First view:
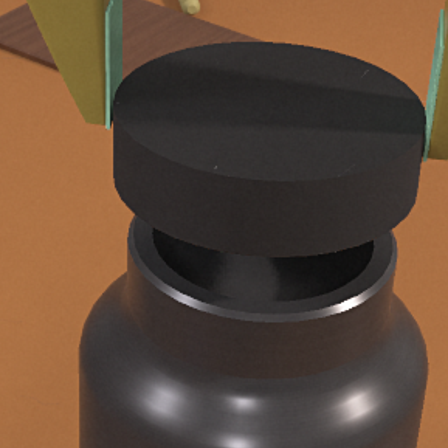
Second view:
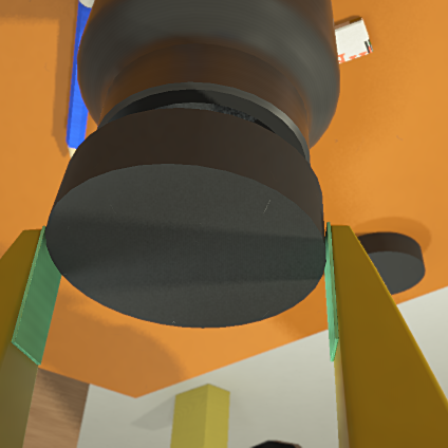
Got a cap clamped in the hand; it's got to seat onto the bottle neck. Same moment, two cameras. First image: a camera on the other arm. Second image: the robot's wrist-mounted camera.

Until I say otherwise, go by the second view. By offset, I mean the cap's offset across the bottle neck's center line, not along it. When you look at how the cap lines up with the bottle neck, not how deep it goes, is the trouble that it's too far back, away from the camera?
No

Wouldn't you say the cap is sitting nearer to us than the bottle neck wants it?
Yes

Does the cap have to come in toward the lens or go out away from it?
out

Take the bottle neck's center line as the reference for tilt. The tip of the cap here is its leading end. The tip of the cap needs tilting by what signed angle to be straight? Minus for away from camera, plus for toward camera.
+3°

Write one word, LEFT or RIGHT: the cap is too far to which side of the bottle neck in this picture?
LEFT

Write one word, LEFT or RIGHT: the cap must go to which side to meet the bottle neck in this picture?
RIGHT
